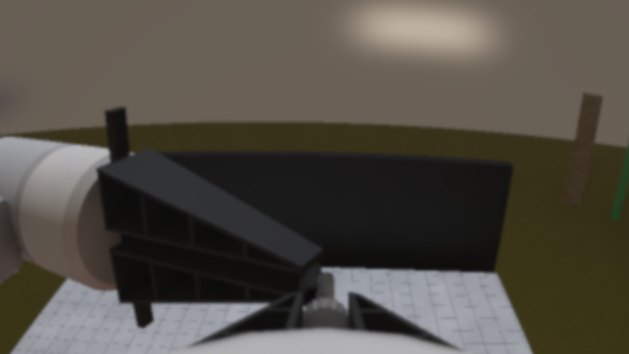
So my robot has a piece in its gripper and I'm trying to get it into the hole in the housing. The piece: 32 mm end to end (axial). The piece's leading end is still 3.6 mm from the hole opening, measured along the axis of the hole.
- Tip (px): (326, 278)
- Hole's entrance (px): (312, 297)
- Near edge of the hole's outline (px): (311, 289)
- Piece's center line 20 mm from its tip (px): (325, 307)
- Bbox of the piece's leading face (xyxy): [318, 271, 334, 285]
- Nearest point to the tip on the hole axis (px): (313, 302)
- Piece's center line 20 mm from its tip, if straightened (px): (331, 308)
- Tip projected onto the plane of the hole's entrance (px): (325, 273)
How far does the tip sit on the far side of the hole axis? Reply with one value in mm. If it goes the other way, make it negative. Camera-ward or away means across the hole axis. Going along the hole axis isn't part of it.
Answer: -9.3
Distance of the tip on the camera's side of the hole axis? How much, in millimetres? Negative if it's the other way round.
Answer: 9.3
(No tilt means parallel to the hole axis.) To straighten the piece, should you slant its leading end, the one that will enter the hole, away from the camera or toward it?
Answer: toward
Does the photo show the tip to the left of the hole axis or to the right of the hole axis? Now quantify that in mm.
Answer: 5.8 mm right
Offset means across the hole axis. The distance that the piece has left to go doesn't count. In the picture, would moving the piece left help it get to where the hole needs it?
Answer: Yes
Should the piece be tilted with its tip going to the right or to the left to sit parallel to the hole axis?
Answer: Left
